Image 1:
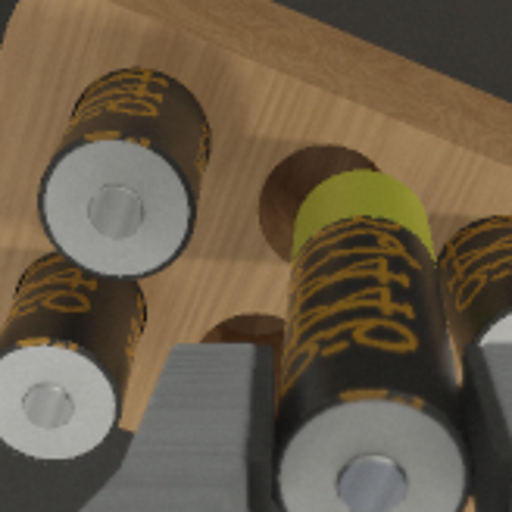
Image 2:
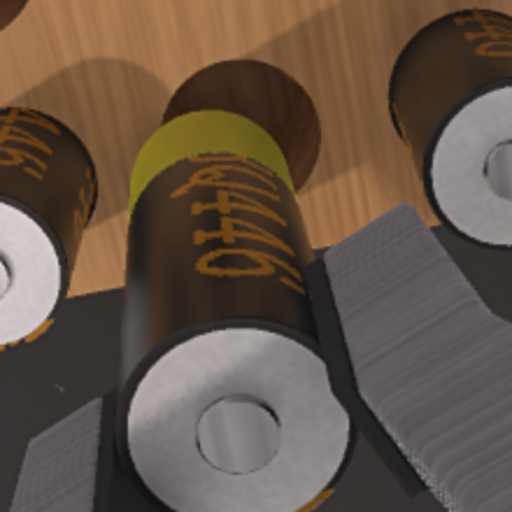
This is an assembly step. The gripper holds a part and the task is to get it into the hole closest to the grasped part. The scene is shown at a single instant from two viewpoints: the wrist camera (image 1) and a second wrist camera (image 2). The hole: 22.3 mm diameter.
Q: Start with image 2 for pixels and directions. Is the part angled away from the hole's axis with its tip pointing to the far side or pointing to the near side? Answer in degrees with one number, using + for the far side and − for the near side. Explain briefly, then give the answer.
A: If it were straight, the part would be seen about 19° from end-on
It's seen about 17° from end-on
Its tail end leans 19 - 17 = 2° to the near side, so its tip points to the far side
Final answer: 2
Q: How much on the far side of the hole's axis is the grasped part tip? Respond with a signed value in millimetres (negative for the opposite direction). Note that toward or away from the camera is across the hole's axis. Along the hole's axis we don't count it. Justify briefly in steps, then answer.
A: Image 2: tip at (210, 188), hole at (240, 139)
Image 1: tip at (361, 234), hole at (325, 210)
Let g be the gap along the axis, d the offset away from image 2's camera, and s the offset to the right in image 2
s ≈ -4.0 mm
In image 2 it looks 6.3 mm out along the axis: 0.29 g + 0.96 d + 0.03 s = 6.3
In image 1 it looks 4.4 mm out along the axis: 0.34 g - 0.69 d - 0.64 s = 4.4
Solving: g = 11.8 mm, d = 3.1 mm
Final answer: 3.1
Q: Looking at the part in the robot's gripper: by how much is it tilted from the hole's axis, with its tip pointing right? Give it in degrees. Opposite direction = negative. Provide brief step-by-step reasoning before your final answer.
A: Tip at (210, 188)
50 mm back along its center line: (227, 338)
If it were straight, that would be at (203, 353)
The difference has a component of 24.1 px right
At about 10.13 px/mm, that's 24.1 / 10.13 = 2.4 mm
Its tail end leans asin(2.4 / 50) = 3° that way, so its tip points left
Final answer: -3
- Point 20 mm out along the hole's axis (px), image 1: (331, 256)
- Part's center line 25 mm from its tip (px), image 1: (364, 300)
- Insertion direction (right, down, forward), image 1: [-0.05, -0.48, 0.87]
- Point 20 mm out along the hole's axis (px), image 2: (241, 186)
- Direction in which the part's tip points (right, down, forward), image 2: [-0.03, -0.42, 0.91]
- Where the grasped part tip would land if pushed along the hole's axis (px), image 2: (211, 160)
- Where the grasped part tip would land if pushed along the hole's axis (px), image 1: (356, 209)
